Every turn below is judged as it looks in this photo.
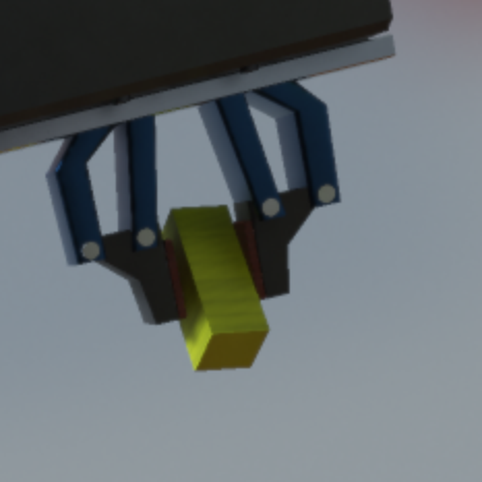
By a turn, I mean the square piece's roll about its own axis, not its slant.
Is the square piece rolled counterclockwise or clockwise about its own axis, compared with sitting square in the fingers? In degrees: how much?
15° clockwise

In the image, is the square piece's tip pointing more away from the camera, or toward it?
toward

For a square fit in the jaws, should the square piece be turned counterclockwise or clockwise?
counterclockwise
